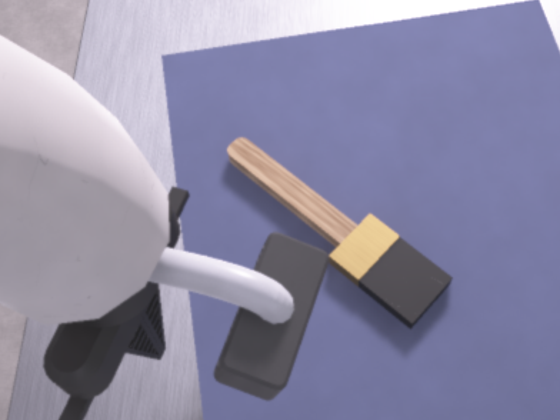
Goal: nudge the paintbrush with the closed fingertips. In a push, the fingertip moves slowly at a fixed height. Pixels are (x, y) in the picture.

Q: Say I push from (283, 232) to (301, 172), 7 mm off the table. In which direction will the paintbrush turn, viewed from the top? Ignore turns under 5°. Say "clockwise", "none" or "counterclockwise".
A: clockwise
